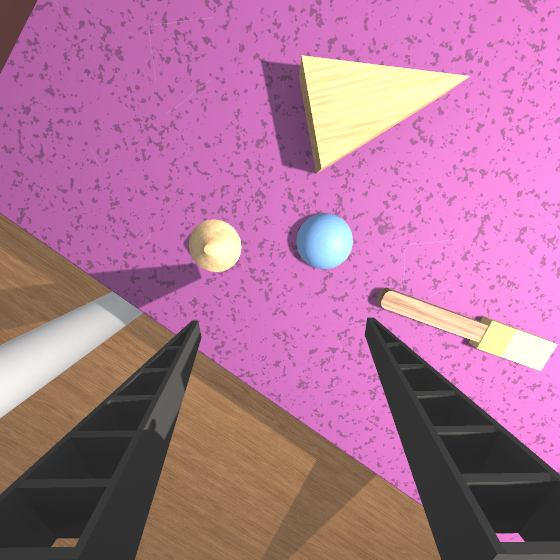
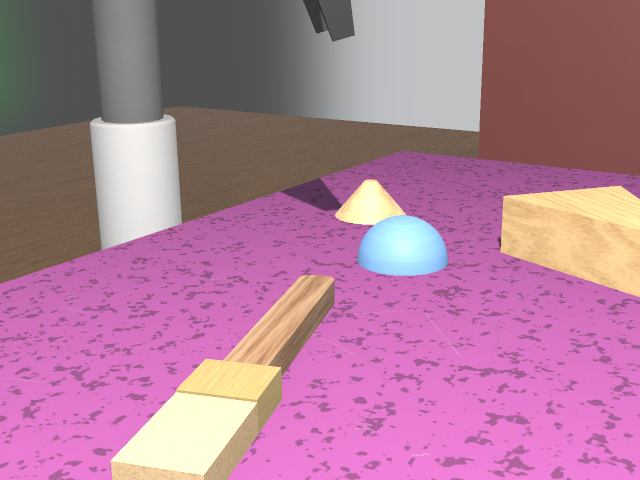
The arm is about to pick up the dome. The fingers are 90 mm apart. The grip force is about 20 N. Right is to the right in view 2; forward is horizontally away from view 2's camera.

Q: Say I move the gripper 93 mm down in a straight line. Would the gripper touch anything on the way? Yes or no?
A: No
